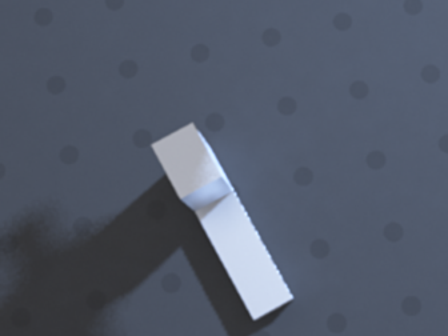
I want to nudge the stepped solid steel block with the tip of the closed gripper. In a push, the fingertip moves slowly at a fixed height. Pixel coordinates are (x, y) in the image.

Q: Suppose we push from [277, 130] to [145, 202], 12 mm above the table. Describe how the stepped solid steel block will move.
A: It slides, and turns counterclockwise by about 50° (seen from above).
